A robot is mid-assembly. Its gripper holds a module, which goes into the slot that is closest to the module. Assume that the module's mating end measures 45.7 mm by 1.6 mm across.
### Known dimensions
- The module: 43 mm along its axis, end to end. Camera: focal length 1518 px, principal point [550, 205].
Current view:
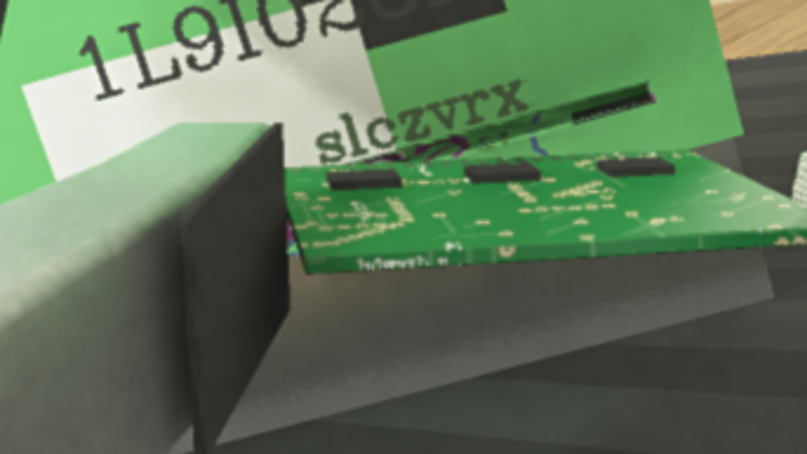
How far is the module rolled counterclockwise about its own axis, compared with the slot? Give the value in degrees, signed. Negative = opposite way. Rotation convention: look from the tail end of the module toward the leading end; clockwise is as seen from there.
-15
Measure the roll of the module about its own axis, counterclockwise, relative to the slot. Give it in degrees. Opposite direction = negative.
-15
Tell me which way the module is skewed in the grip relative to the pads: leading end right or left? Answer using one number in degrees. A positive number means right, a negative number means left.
-13
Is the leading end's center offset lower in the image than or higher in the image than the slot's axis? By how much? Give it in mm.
Higher, 0.2 mm
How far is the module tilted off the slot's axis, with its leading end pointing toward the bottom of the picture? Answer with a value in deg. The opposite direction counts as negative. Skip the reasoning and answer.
+3
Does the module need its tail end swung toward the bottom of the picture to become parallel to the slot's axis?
Yes
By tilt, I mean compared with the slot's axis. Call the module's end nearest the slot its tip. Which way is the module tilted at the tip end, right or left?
Left
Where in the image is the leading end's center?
[486, 165]
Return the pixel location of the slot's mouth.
[459, 144]
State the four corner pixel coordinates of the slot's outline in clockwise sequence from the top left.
[268, 187], [648, 83], [652, 100], [274, 203]
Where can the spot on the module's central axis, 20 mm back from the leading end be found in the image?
[526, 198]
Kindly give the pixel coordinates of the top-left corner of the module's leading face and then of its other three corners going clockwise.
[278, 167], [683, 149], [682, 163], [278, 181]
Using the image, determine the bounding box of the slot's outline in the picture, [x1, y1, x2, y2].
[268, 83, 652, 203]
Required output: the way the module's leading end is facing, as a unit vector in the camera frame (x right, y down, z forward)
[-0.23, -0.19, 0.96]
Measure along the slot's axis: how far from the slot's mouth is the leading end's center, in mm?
Unclear when looking along the axis: probably 4 to 22 mm. A look from the side would settle it.
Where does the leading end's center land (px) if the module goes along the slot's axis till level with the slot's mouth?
[490, 142]
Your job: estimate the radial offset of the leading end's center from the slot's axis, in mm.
3.6 mm
